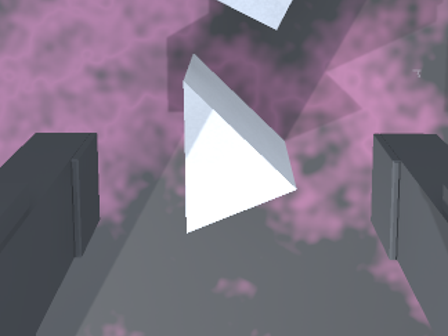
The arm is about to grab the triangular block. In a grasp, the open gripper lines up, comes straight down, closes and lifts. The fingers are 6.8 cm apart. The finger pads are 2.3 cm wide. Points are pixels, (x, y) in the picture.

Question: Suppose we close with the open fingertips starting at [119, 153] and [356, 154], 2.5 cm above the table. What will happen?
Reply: It's held firmly, and lifts cleanly.
